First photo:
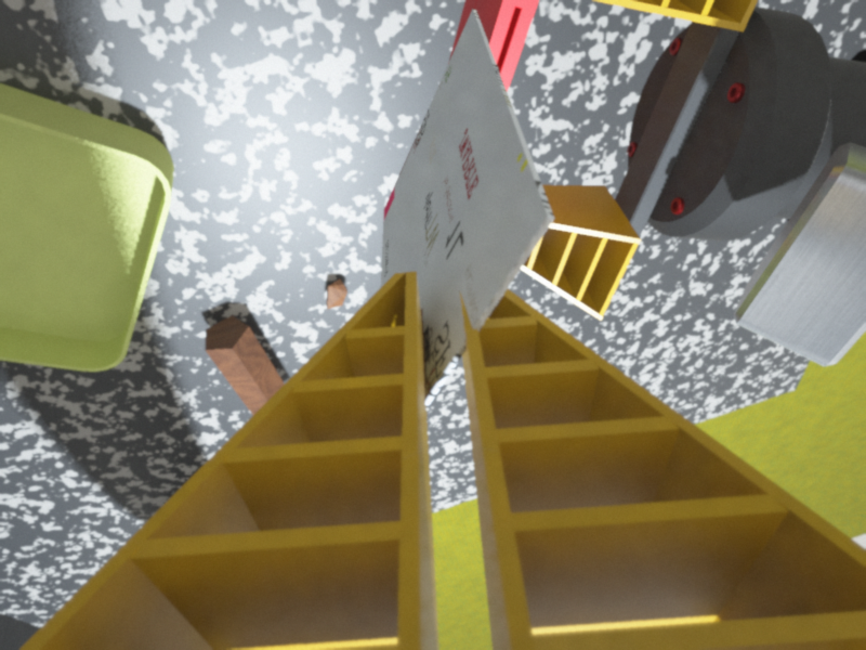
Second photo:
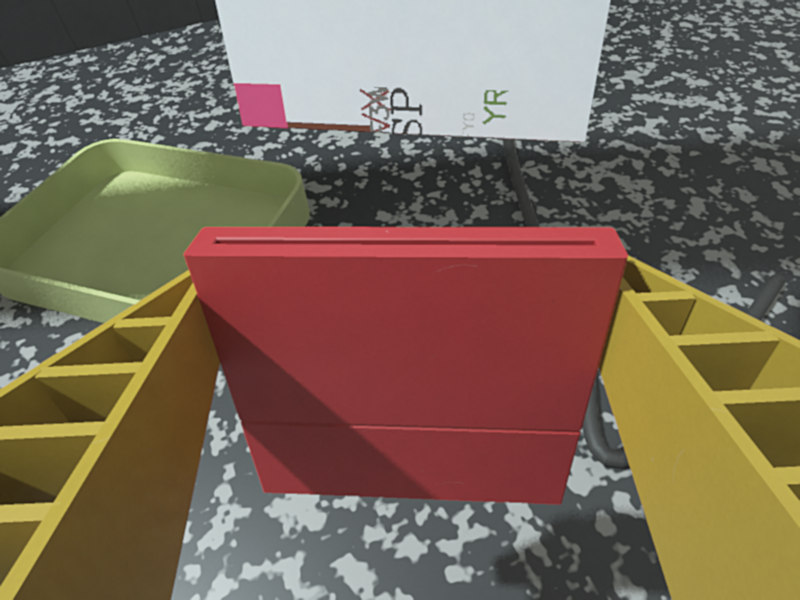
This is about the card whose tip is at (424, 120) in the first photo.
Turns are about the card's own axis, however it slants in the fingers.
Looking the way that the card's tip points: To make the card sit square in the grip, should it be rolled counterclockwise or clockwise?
Counterclockwise
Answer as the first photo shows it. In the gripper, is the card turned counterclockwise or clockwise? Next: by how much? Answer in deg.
Clockwise, 28 degrees
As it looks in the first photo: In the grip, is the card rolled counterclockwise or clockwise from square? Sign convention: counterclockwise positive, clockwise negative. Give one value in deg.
-28
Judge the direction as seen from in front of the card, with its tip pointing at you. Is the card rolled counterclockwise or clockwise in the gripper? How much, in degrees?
Counterclockwise, 28 degrees
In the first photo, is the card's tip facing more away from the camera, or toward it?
Away
